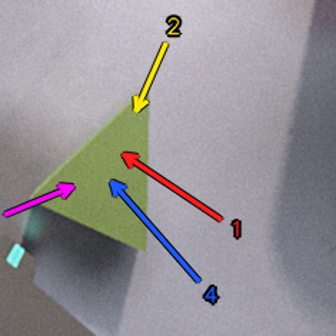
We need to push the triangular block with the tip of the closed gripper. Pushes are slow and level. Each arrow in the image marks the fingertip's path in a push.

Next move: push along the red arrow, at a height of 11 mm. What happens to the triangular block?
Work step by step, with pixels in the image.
The push goes from [220, 219] to [124, 154].
In the image, it goes mostly left.
The center of mass is at [108, 173].
The push's line passes above the center of mass.
Pushing left, above the center of mass, turns it counterclockwise.
Answer: It slides, and turns counterclockwise by about 30° (seen from above).
